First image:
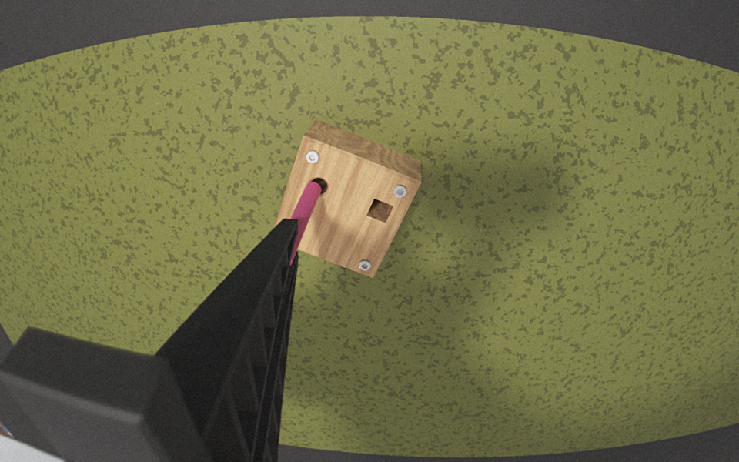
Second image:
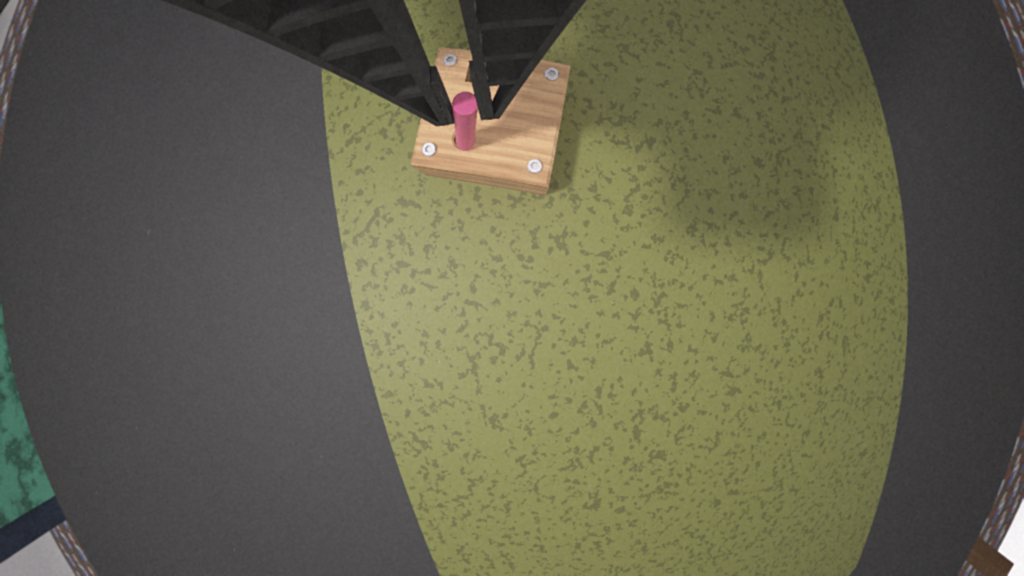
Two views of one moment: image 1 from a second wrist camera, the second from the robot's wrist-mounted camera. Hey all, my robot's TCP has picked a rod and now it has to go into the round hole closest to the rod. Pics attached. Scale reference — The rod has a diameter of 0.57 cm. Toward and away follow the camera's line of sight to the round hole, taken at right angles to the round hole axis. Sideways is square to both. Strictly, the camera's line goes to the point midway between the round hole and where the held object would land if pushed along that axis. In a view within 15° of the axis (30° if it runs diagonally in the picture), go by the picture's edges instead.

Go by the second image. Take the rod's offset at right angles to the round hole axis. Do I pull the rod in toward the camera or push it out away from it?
Push it out away from the camera, 2 mm.
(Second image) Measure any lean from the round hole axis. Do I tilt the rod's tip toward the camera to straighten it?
Yes.
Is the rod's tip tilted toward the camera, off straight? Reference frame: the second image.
No.
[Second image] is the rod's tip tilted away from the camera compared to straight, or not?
yes
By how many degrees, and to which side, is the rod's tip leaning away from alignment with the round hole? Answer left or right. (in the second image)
7 degrees, left
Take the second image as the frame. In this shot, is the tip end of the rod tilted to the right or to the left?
It's tilted to the left.
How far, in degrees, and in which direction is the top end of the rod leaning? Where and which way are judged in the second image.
7° to the right
